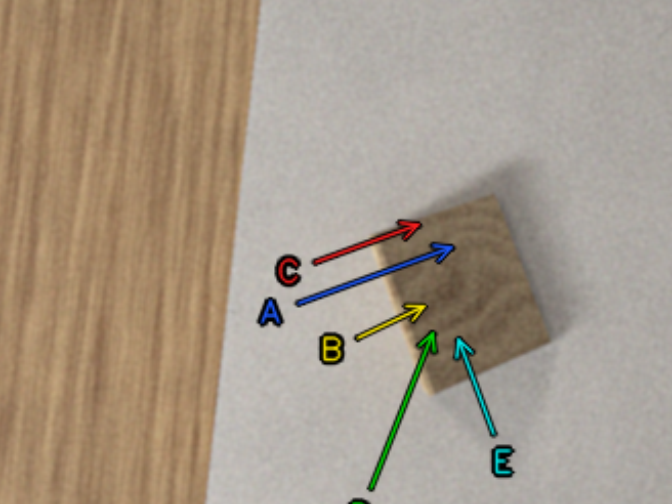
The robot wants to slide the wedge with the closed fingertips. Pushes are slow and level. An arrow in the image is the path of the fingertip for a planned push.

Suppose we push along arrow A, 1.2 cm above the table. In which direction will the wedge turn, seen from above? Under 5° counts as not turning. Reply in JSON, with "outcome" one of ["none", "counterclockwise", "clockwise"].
{"outcome": "clockwise"}
